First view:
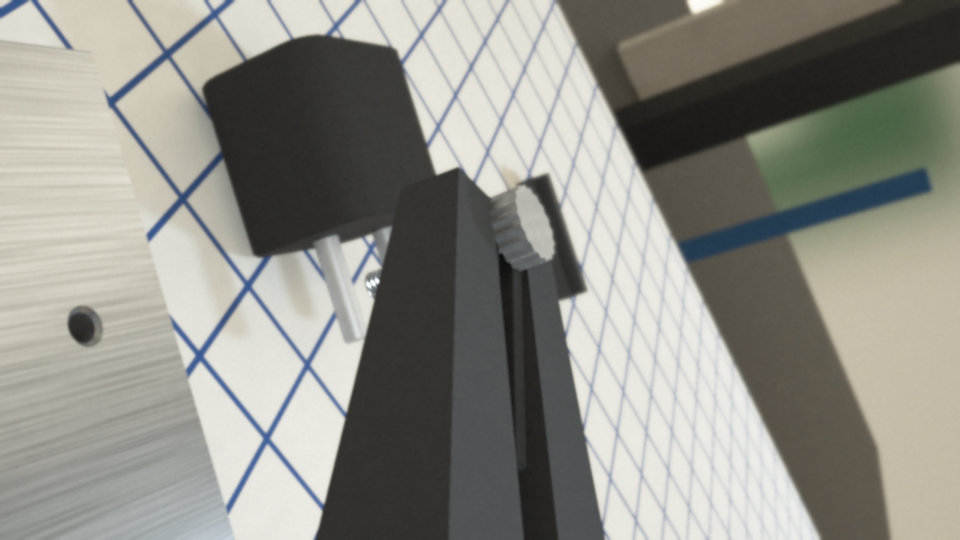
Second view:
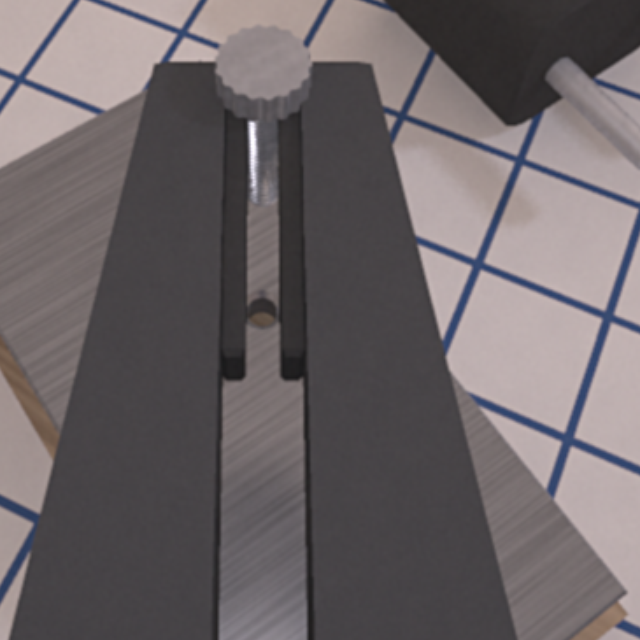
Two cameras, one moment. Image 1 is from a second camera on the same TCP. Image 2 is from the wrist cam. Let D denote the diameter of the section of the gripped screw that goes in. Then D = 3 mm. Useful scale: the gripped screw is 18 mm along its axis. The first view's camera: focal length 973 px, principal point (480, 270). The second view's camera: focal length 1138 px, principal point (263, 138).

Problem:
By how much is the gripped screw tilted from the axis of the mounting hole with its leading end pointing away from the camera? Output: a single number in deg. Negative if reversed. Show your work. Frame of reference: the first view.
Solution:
Leading end at (373, 287)
10 mm back along its center line: (461, 251)
If it were straight, that would be at (461, 257)
The difference has a component of 2.2 px farther from the camera
At about 4.93 px/mm, that's 2.2 / 4.93 = 0.4 mm
Its back end leans asin(0.4 / 10) = 2° that way, so its leading end points closer to the camera
Answer: -2
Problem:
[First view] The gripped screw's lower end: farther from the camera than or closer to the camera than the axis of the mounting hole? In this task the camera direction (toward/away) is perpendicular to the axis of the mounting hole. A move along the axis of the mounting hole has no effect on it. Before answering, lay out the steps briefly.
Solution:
The first view: leading end at (373, 287), mounting hole at (85, 326)
The second view: leading end at (262, 193), mounting hole at (261, 309)
Let g be the gap along the axis, d the offset away from the first view's camera, and s the offset downward in the first view
s ≈ 6.2 mm
In the first view it looks 25.0 mm out along the axis: 0.67 g + 0.74 d - 0.03 s = 25.0
In the second view it looks 0.1 mm across the axis (right is positive): 0.77 d + 0.64 s = 0.1
Solving: g = 43.1 mm, d = -5.0 mm
Answer: Closer
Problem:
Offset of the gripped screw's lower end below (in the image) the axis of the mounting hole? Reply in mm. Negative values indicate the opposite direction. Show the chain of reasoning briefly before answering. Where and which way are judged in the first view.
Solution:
Leading end at (373, 287), mounting hole at (85, 326)
Gap along the axis ≈ 43.1 mm
Pushed straight in, it lands at (71, 387)
Its miss has a component of 52.9 px down in the image
Scale that way ≈ 8.53 px/mm
Offset = 52.9 / 8.53 = 6.2 mm
Answer: 6.2
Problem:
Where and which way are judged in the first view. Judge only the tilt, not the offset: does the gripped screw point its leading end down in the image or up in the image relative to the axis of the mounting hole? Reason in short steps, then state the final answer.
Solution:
Leading end at (373, 287)
10 mm back along its center line: (461, 251)
If it were straight, that would be at (461, 257)
The difference has a component of 5.3 px up in the image
At about 10.92 px/mm, that's 5.3 / 10.92 = 0.5 mm
Its back end leans asin(0.5 / 10) = 3° that way, so its leading end points down in the image
Answer: Down
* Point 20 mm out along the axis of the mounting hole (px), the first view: (208, 280)
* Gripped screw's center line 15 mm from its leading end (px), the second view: (263, 84)
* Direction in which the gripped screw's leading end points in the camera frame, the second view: [0.00, 0.59, 0.81]
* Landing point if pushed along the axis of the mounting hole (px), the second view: (262, 372)
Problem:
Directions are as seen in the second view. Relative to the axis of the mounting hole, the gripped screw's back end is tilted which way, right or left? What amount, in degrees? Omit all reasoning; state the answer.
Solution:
0°
